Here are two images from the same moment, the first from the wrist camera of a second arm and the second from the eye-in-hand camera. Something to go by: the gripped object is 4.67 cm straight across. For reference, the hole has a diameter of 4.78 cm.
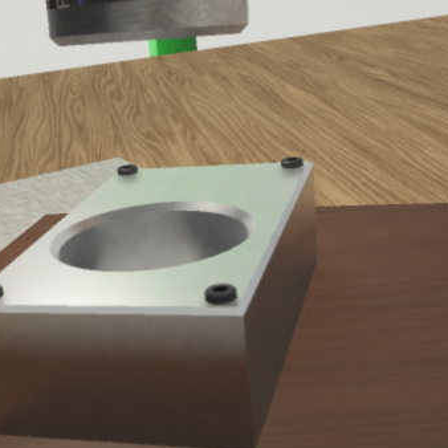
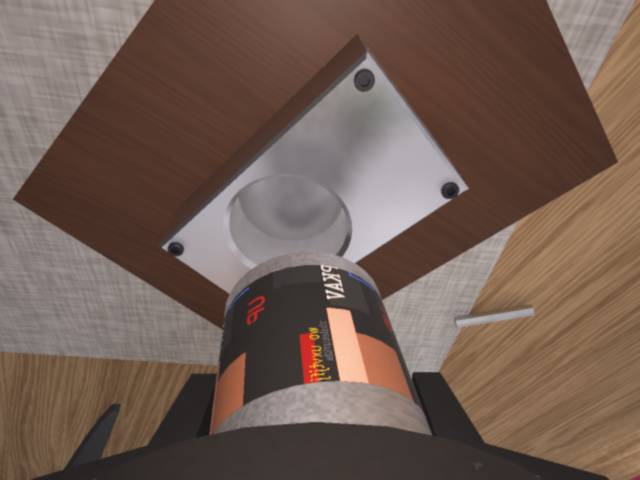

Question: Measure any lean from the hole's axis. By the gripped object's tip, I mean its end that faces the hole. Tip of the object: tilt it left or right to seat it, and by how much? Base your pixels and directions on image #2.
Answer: Right by 6°
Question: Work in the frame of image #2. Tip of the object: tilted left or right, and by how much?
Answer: Left by 6°
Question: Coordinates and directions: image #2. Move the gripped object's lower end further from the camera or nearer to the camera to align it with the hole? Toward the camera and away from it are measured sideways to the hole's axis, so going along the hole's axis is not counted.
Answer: Further
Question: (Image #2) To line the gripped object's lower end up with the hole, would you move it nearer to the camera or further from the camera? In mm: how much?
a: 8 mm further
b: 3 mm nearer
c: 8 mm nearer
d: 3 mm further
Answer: d
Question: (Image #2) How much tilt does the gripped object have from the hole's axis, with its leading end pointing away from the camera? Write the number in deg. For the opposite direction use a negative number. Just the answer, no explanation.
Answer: +4
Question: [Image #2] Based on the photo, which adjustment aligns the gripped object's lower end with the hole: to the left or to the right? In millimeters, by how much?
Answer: Left, 7 mm
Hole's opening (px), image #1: (151, 232)
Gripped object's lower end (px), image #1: (149, 40)
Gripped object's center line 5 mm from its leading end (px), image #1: (147, 17)
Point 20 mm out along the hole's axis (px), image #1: (142, 154)
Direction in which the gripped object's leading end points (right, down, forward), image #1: [0.07, 0.95, 0.30]
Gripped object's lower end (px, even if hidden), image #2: (303, 310)
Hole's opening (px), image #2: (288, 232)
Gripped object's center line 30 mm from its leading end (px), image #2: (314, 397)
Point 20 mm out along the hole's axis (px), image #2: (285, 264)
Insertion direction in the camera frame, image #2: [-0.01, -0.61, 0.79]
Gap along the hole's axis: 45 mm
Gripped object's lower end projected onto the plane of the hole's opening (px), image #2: (306, 226)
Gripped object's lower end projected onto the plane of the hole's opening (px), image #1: (170, 223)
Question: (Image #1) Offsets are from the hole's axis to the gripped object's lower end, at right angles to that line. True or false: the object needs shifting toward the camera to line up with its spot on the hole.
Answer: True
